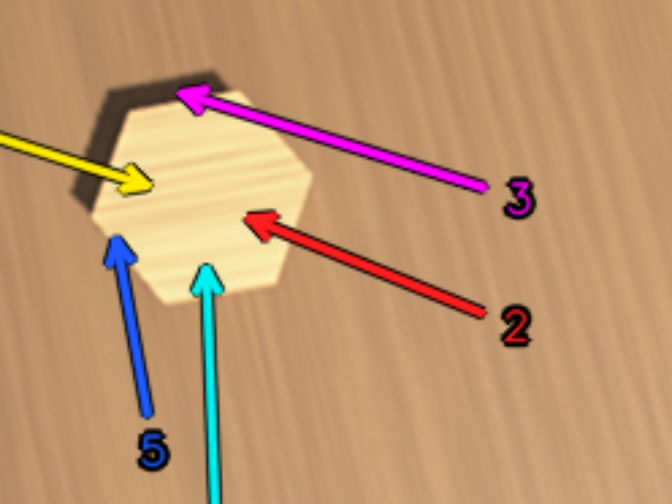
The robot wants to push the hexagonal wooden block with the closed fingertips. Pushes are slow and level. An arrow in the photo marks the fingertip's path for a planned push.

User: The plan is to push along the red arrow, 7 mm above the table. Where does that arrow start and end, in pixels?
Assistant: From (481, 312) to (250, 218)

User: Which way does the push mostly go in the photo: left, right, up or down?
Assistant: left

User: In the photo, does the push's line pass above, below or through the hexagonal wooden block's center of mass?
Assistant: Through it

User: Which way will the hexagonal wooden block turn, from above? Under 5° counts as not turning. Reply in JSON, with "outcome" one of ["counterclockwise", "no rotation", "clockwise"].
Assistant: {"outcome": "no rotation"}
